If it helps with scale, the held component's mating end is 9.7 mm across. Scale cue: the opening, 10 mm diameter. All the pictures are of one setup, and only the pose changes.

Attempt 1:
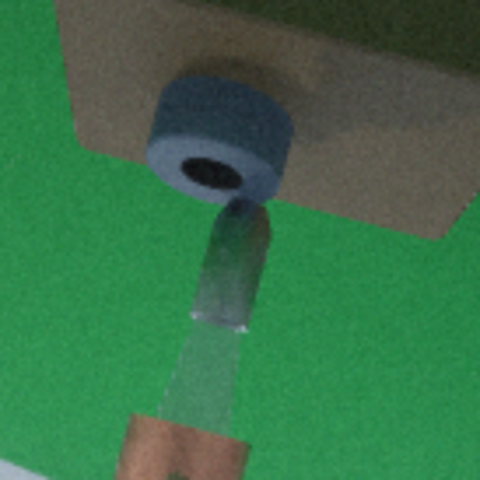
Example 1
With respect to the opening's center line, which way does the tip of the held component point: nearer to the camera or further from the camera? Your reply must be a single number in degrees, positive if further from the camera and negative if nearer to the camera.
-9
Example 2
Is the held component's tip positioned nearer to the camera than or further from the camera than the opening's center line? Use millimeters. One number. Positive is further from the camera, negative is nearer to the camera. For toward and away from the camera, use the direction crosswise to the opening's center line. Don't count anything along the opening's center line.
6

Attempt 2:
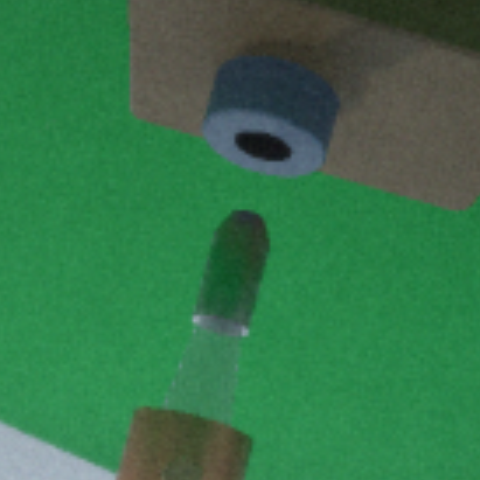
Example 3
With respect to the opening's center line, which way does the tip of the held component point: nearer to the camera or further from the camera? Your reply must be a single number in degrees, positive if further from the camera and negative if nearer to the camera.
1
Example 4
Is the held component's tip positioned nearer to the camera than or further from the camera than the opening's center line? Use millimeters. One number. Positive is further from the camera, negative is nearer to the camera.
2

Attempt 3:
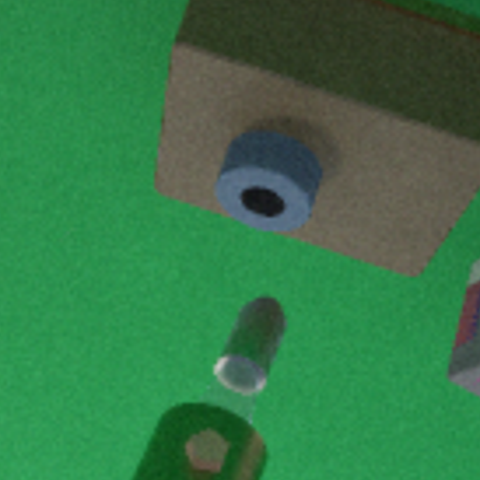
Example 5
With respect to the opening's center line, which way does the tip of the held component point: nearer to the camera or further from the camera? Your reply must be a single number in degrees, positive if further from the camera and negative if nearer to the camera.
17
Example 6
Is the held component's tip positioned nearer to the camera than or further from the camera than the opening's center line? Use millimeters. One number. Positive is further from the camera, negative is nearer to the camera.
-9

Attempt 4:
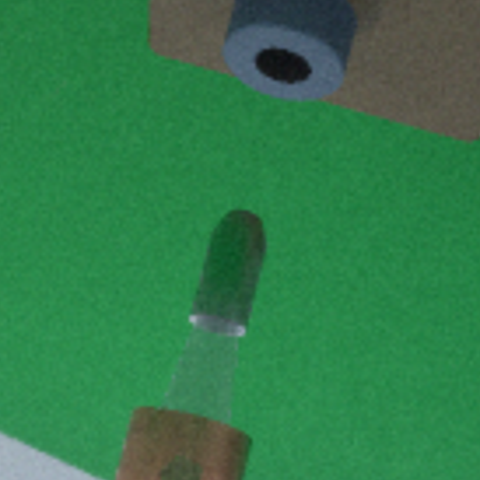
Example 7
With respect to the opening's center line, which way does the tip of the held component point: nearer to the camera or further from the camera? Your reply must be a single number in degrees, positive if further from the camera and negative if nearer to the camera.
0
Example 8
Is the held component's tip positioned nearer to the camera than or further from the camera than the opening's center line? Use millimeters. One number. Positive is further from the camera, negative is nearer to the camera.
0

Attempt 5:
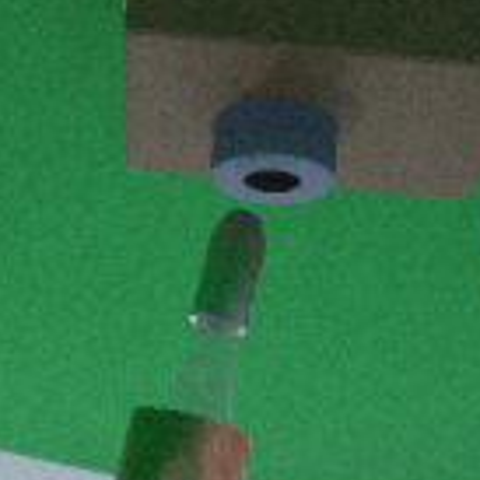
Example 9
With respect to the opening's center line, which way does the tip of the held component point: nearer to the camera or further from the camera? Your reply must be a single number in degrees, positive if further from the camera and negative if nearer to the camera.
3
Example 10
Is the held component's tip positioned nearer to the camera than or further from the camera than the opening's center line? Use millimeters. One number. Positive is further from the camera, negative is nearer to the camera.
-2
